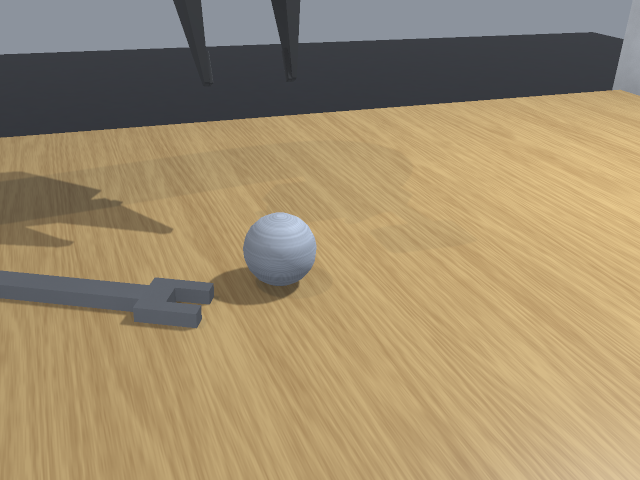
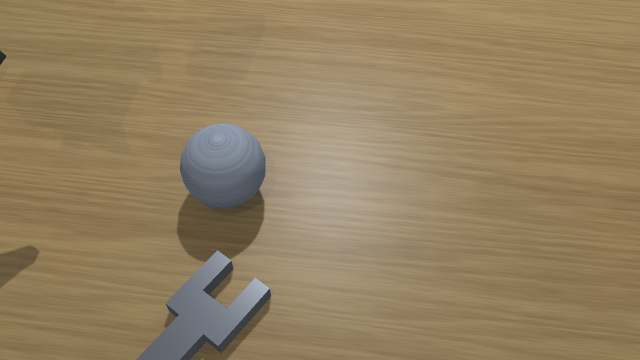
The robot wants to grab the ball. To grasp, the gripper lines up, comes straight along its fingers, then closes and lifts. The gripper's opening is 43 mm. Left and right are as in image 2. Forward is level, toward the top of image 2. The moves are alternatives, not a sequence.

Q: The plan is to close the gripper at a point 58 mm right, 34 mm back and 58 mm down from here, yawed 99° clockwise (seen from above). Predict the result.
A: The fingers miss it, and close on air.

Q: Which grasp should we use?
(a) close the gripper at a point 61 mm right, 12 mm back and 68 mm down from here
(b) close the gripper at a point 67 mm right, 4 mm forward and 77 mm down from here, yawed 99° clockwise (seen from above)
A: (a)

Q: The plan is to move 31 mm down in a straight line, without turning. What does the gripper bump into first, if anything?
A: Nothing
